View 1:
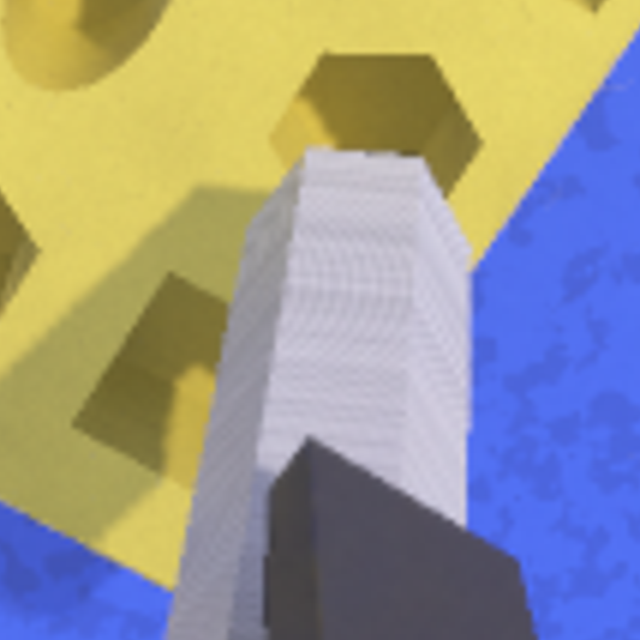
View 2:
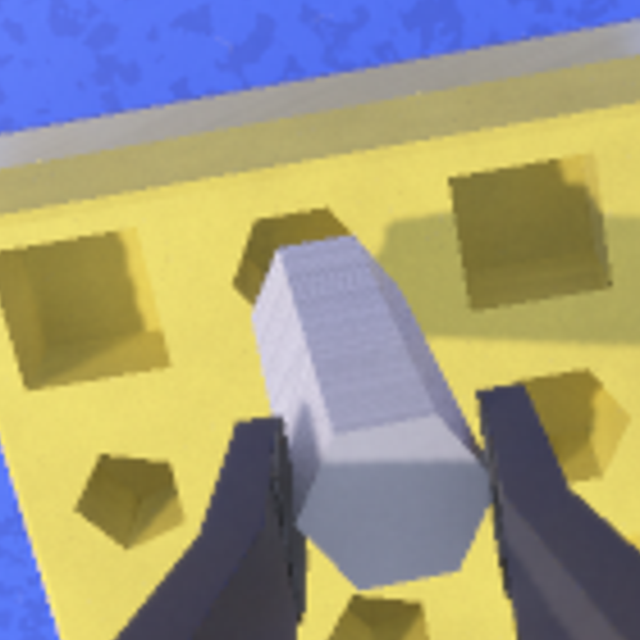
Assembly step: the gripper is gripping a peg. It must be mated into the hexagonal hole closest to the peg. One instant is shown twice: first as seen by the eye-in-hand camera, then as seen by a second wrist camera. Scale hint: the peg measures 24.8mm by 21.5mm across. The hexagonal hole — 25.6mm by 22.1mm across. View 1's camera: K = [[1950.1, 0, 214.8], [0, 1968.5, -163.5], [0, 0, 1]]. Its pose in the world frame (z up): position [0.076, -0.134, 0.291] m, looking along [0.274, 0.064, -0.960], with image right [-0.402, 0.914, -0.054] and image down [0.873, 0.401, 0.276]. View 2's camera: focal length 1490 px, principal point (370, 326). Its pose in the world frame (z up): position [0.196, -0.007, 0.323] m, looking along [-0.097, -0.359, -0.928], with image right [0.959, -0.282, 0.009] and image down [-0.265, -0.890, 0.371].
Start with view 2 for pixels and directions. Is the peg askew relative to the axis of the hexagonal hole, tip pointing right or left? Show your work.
Tip at (326, 302)
50 mm back along its center line: (370, 428)
If it were straight, that would be at (319, 436)
The difference has a component of 51.0 px right
At about 7.55 px/mm, that's 51.0 / 7.55 = 6.8 mm
Its tail end leans asin(6.8 / 50) = 8° that way, so its tip points left
Answer: Left
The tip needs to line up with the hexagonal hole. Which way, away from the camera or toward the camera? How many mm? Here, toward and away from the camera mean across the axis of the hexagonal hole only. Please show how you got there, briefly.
View 2: tip at (326, 302), hexagonal hole at (303, 272)
View 1: tip at (358, 236), hexagonal hole at (375, 141)
Let g be the gap along the axis, d the offset away from view 2's camera, and s the offset to the right in view 2
s ≈ 4.2 mm
In view 2 it looks 4.5 mm out along the axis: 0.34 g + 0.94 d - 0.02 s = 4.5
In view 1 it looks 10.2 mm out along the axis: 0.42 g - 0.69 d + 0.59 s = 10.2
Solving: g = 16.6 mm, d = -1.1 mm
Answer: Away, 1.1 mm
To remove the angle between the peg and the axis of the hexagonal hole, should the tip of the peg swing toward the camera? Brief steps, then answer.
Tip at (326, 302)
50 mm back along its center line: (370, 428)
If it were straight, that would be at (319, 436)
The difference has a component of 9.2 px toward the camera
At about 6.77 px/mm, that's 9.2 / 6.77 = 1.4 mm
Its tail end leans asin(1.4 / 50) = 2° that way, so its tip points away from the camera
Answer: Yes
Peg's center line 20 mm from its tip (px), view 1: (346, 349)
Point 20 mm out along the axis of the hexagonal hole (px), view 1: (379, 220)
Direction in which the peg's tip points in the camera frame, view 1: [0.13, -0.38, 0.91]
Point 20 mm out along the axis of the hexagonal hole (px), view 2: (299, 314)
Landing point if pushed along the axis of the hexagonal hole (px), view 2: (327, 268)
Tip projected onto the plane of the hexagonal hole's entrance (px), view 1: (356, 170)
